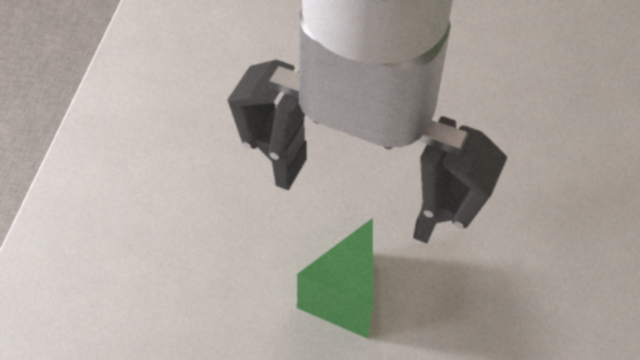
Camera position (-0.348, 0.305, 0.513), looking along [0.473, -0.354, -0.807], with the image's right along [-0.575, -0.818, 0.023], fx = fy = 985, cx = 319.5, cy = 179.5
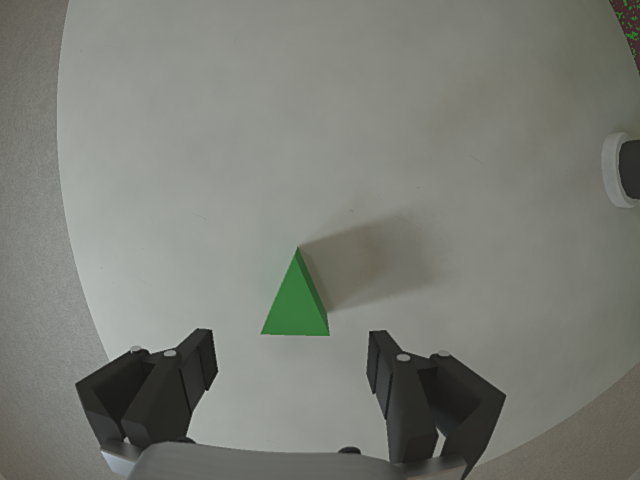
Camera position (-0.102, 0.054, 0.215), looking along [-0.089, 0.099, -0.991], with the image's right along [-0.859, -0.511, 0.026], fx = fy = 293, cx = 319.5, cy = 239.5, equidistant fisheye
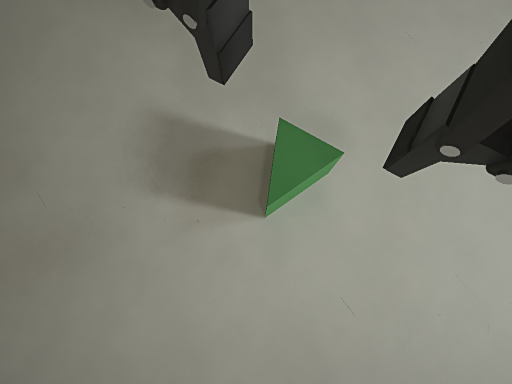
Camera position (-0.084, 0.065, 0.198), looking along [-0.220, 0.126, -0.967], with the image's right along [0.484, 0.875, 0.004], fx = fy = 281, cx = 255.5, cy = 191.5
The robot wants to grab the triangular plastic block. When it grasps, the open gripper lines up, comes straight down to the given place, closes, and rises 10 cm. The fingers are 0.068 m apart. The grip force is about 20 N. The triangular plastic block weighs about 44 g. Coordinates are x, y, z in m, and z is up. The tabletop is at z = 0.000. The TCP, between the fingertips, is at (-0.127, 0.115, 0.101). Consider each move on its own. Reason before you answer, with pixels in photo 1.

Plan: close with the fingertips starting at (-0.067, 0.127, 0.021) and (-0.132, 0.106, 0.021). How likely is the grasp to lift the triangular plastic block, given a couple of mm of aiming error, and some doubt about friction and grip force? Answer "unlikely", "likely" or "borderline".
Open fingertips: (276, 216) and (368, 276)
Their height above the table: 0.021 m
Way in: a finger hits the triangular plastic block at (372, 257).
Answer: unlikely

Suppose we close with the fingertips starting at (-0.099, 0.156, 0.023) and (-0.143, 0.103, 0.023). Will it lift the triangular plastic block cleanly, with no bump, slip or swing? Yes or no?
Open fingertips: (264, 275) and (383, 285)
Their height above the table: 0.023 m
Way in: clear.
The fingers overlap it by 0.016 m from their tips.
Width at the pads: 0.042 m
Once gripped, the pads press on it head-on.
Weight: about 44 g
Center of mass: (346, 282), 0.006 m horizontally from the middle of where it's gripped
The pads can hold that.
Answer: Yes

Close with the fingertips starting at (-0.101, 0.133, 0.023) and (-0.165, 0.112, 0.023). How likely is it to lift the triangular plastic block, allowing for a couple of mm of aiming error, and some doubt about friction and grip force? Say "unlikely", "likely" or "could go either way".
Open fingertips: (299, 259) and (395, 323)
Their height above the table: 0.023 m
Way in: clear.
The fingers overlap it by 0.017 m from their tips.
Width at the pads: 0.043 m
Once gripped, the pads press on it about 5° from head-on.
Weight: about 44 g
Center of mass: (346, 282), 0.008 m horizontally from the middle of where it's gripped
The pads can hold that.
Answer: likely

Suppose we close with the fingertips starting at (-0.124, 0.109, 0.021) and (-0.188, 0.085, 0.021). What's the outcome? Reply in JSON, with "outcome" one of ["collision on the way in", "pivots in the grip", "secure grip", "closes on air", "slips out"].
Open fingertips: (356, 269) and (459, 329)
Their height above the table: 0.021 m
Way in: a finger hits the triangular plastic block at (346, 265).
Answer: {"outcome": "collision on the way in"}

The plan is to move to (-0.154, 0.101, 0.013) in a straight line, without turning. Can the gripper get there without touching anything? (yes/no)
Path of the gripper's tip: (358, 198) to (396, 306)
Height above the table: 0.101 m to 0.013 m
After 0.066 m, a finger hits the triangular plastic block at (321, 269).
Answer: no

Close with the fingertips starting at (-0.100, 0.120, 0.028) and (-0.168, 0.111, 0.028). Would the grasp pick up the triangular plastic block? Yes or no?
Open fingertips: (318, 242) and (401, 320)
Their height above the table: 0.028 m
Way in: clear.
The fingers overlap it by 0.011 m from their tips.
Width at the pads: 0.041 m
Once gripped, the pads press on it head-on.
Weight: about 44 g
Center of mass: (346, 282), 0.004 m horizontally from the middle of where it's gripped
The pads can hold that.
Answer: Yes
